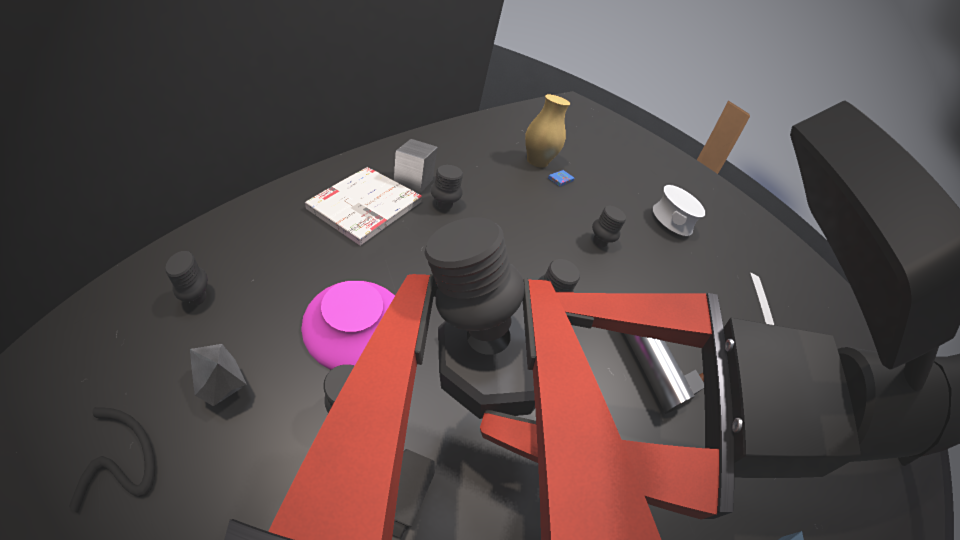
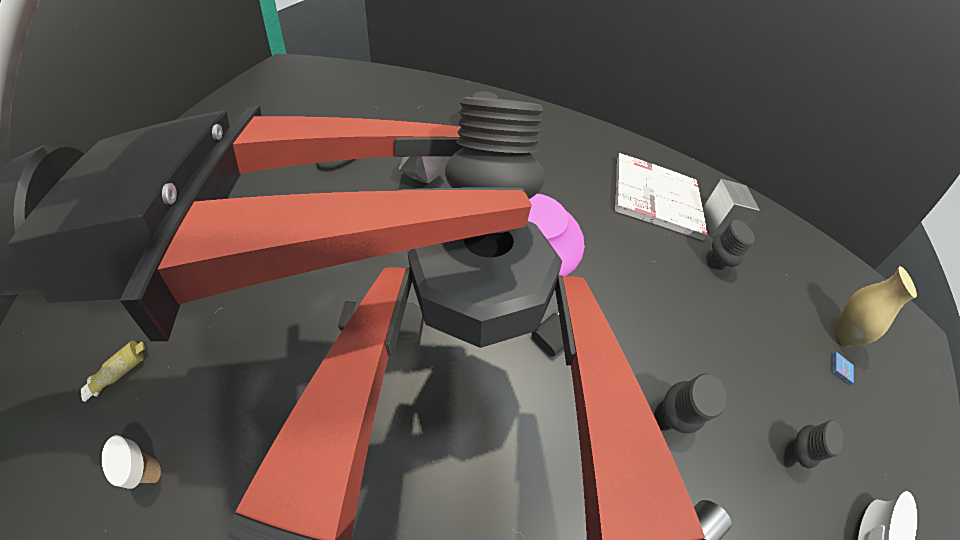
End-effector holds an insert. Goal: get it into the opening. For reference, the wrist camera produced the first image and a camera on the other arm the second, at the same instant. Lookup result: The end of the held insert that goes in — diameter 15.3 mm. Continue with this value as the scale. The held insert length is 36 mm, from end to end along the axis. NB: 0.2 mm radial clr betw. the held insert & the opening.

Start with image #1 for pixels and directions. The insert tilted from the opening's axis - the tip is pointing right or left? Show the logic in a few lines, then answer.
Tip at (489, 324)
30 mm back along its center line: (467, 255)
If it were straight, that would be at (496, 262)
The difference has a component of 30.0 px left
At about 3.54 px/mm, that's 30.0 / 3.54 = 8.5 mm
Its rear end leans asin(8.5 / 30) = 16° that way, so its tip points right
So: Right
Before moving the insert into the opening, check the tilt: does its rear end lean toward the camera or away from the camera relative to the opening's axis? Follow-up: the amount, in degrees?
6 degrees away
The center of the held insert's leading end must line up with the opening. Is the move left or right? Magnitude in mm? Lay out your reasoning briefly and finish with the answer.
Tip at (489, 324), opening at (488, 335)
Gap along the axis ≈ 6.7 mm
Pushed straight in, it lands at (488, 335)
Its miss has a component of 0.3 px left
Scale that way ≈ 2.82 px/mm
Offset = 0.3 / 2.82 = 0.1 mm
So: 0.1 mm right
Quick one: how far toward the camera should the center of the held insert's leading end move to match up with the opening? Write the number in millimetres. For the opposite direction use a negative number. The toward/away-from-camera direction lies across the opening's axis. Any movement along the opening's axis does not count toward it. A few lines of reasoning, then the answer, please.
Image #1: tip at (489, 324), opening at (488, 335)
Image #2: tip at (490, 223), opening at (488, 239)
Let g be the gap along the axis, d the offset away from image #1's camera, and s the offset to the right in image #1
s ≈ -0.1 mm
In image #1 it looks 3.8 mm out along the axis: 0.55 g + 0.83 d = 3.8
In image #2 it looks 5.1 mm out along the axis: 0.75 g + 0.14 d - 0.65 s = 5.1
Solving: g = 6.7 mm, d = 0.1 mm
So: 0.1
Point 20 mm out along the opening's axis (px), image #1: (492, 300)
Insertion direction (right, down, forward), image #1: [-0.04, 0.69, 0.72]
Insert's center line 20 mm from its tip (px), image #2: (496, 157)
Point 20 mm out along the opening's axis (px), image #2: (491, 186)
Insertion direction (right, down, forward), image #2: [-0.03, 0.69, 0.72]
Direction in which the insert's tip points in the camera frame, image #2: [-0.08, 0.87, 0.49]
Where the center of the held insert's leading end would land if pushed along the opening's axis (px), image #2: (489, 239)
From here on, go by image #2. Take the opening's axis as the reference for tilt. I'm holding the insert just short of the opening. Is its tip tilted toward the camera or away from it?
Toward the camera.
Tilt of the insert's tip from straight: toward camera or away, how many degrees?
Toward, 17°
